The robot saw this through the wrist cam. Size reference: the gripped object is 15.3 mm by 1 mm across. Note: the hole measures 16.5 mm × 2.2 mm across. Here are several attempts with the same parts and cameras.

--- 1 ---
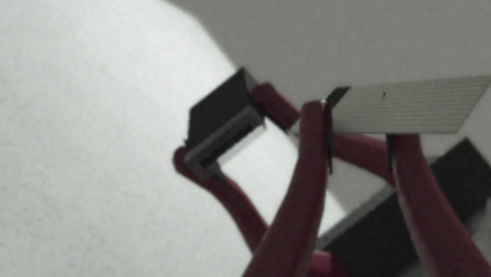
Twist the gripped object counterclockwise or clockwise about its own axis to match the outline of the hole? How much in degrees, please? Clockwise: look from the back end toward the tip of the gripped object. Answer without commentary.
counterclockwise, 3.2°
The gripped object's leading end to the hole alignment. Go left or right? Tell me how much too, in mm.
left, 22 mm
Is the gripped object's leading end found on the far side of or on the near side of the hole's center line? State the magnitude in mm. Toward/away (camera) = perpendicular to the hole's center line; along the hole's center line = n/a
near side, 9 mm
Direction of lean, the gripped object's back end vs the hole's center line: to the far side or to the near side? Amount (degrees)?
near side, 17.1°
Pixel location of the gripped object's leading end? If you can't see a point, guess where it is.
(309, 110)
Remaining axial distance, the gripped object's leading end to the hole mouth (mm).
8 mm

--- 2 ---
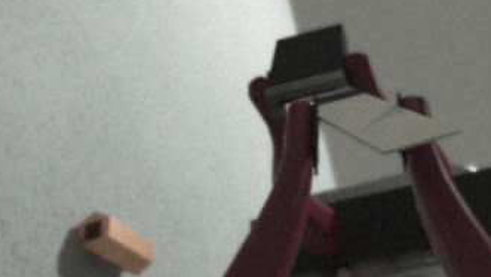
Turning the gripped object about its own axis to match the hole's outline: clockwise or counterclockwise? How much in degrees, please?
counterclockwise, 8.6°
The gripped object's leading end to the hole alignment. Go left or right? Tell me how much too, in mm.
left, 4 mm
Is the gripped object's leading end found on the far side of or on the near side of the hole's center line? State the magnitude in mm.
near side, 5 mm
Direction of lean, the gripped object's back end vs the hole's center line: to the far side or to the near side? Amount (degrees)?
near side, 20.8°
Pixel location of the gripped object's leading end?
(321, 95)
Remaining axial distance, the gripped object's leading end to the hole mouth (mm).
7 mm

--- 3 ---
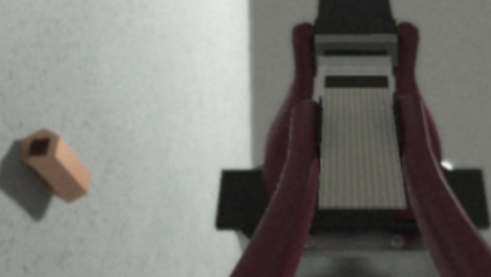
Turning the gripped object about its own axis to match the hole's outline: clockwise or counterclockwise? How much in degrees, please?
0.0°
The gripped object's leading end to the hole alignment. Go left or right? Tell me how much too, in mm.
0 mm
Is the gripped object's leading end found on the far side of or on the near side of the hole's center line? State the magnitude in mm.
0 mm
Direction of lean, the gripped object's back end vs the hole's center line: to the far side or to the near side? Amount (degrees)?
0.0°
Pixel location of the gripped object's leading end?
(355, 69)
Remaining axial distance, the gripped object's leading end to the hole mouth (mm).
8 mm

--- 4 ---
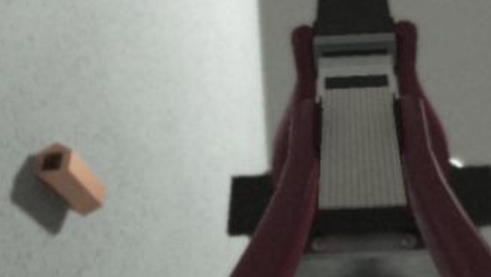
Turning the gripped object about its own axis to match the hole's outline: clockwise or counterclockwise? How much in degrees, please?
0.0°
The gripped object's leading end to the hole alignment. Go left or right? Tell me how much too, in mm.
0 mm
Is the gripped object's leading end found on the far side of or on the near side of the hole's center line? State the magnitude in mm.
0 mm
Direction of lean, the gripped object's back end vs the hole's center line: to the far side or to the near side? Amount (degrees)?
0.0°
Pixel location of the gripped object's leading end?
(355, 70)
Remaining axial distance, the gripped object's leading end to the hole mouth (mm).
9 mm

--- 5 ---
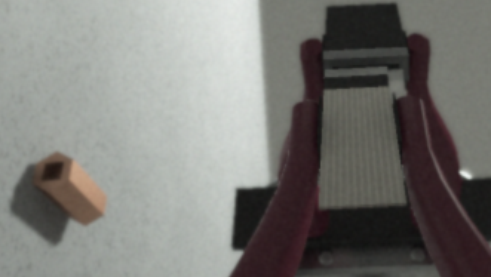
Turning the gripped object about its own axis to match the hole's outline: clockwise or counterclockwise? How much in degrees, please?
clockwise, 0.5°
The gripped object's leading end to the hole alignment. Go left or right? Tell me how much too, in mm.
right, 3 mm
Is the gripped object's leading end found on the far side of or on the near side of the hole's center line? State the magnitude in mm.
near side, 1 mm
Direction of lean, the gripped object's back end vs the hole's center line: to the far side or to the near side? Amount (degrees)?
0.0°
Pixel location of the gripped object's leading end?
(355, 70)
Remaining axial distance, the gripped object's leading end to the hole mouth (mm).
2 mm

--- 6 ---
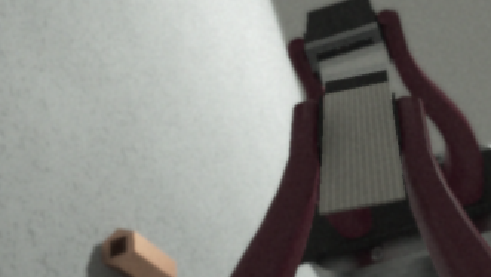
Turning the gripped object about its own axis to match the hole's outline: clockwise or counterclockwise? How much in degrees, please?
counterclockwise, 4.9°
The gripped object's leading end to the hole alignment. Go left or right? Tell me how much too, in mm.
left, 2 mm
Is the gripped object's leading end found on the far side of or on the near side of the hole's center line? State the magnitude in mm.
near side, 2 mm
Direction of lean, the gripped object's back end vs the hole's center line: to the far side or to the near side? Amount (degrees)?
far side, 4.7°
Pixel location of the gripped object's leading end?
(355, 70)
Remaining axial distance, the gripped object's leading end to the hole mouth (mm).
21 mm

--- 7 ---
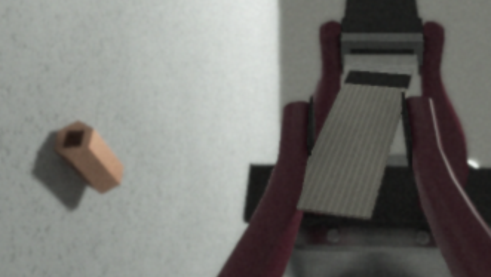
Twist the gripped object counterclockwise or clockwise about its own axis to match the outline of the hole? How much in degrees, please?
clockwise, 1.9°
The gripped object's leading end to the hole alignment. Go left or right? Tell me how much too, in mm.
0 mm
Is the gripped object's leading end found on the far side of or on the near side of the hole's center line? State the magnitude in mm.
near side, 2 mm
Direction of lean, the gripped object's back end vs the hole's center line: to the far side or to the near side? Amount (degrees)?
far side, 2.8°
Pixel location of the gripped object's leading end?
(383, 65)
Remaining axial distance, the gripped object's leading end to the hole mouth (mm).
11 mm

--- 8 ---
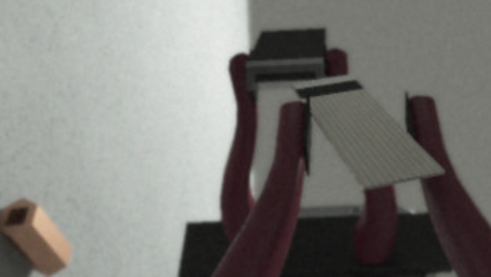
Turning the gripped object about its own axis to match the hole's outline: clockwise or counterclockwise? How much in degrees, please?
0.0°
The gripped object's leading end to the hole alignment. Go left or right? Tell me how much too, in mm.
left, 10 mm
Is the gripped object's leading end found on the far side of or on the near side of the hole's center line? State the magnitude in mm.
near side, 7 mm
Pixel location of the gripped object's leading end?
(321, 80)
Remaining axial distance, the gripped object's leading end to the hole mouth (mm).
17 mm
